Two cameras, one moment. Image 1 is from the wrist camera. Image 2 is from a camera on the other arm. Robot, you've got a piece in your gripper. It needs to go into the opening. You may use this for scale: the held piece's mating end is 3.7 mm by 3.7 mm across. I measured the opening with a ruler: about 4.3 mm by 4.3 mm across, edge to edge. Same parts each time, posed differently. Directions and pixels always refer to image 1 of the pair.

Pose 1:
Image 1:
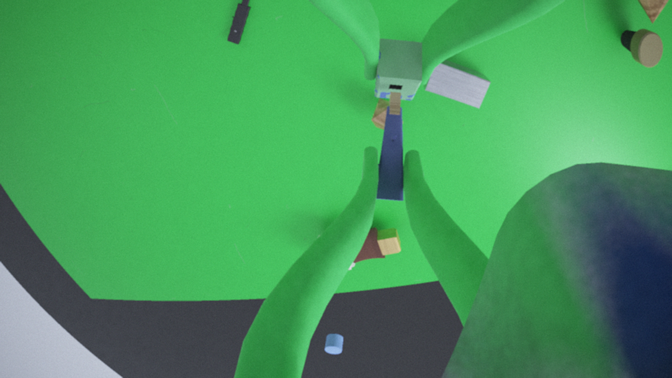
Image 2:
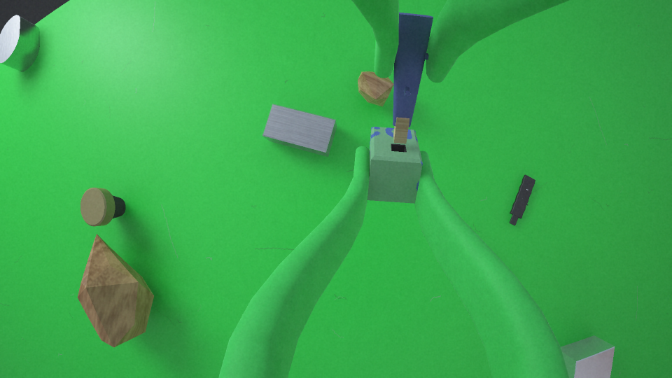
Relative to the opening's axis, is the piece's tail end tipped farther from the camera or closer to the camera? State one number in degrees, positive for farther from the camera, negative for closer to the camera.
0

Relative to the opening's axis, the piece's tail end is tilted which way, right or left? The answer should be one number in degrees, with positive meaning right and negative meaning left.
0

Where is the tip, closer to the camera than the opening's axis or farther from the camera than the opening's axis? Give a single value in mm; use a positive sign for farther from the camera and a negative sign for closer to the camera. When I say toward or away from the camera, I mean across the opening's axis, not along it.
0.0
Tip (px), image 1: (395, 93)
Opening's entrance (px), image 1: (395, 87)

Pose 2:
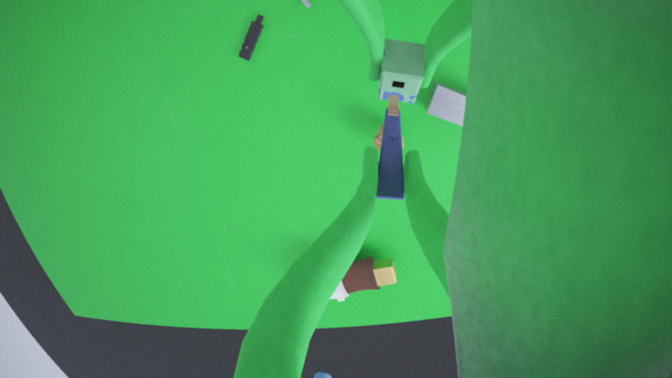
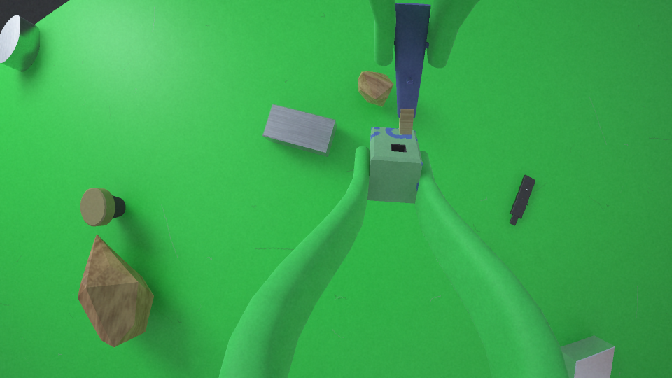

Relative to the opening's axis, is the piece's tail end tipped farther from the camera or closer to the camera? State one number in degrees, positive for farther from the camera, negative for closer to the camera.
1

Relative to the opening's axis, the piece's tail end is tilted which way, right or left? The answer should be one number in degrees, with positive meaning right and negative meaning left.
3

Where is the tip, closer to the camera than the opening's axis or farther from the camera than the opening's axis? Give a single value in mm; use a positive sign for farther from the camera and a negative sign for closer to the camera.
0.3
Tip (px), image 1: (393, 97)
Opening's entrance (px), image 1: (398, 84)

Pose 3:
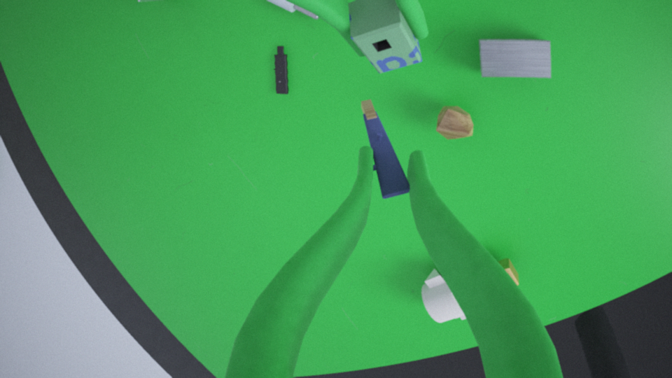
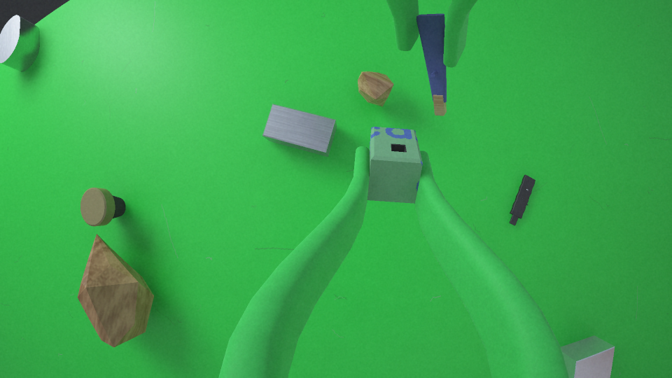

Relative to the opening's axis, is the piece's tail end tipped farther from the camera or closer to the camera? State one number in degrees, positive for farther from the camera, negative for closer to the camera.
-5

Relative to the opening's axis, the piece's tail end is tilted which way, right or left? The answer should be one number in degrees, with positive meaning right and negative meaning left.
13

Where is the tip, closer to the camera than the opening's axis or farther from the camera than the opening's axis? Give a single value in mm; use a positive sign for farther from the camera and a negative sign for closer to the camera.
32.7
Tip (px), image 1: (365, 102)
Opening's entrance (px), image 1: (381, 45)

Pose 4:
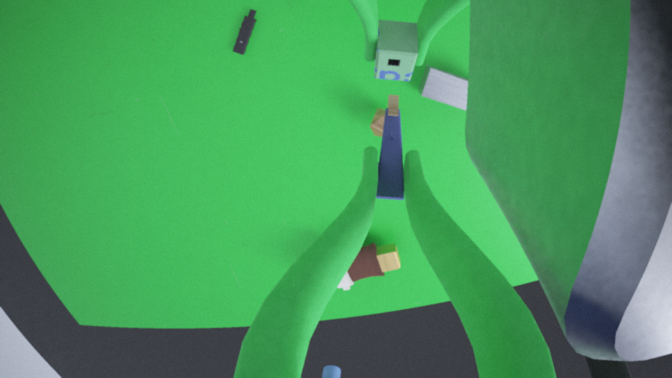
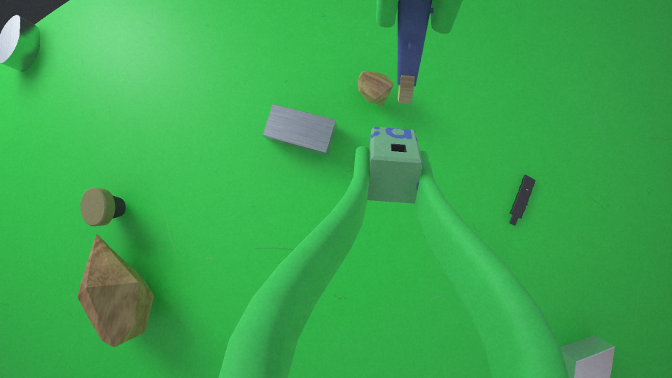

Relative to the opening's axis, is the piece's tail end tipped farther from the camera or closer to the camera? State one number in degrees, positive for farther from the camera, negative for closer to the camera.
0

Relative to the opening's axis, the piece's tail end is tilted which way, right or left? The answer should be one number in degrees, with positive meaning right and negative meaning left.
0

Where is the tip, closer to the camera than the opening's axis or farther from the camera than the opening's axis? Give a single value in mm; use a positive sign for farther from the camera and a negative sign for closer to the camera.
0.0
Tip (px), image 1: (393, 97)
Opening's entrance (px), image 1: (393, 62)

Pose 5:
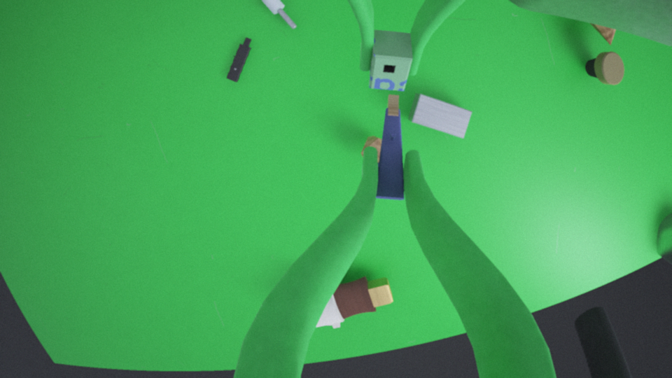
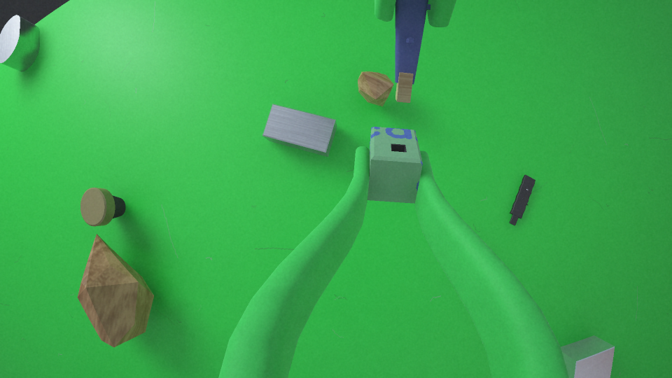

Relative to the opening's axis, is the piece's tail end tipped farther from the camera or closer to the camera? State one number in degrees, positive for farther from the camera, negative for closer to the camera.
10

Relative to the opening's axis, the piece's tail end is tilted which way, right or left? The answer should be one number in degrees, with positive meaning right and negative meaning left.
-2

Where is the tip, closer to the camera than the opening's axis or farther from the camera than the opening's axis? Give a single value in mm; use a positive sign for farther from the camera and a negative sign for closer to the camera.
-2.6
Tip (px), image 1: (393, 97)
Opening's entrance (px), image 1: (389, 68)

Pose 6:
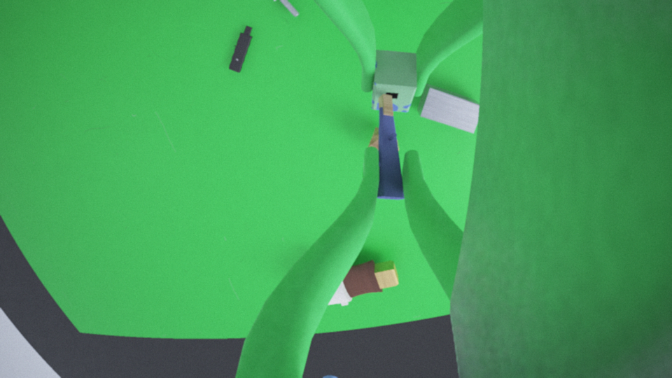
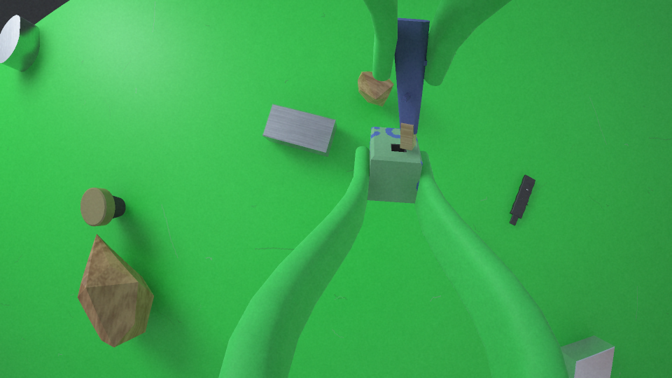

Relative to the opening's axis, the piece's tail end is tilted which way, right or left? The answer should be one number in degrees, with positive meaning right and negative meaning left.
5

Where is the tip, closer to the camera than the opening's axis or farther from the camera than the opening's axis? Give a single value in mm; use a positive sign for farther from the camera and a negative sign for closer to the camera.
-1.7
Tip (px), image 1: (385, 96)
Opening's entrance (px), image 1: (391, 95)
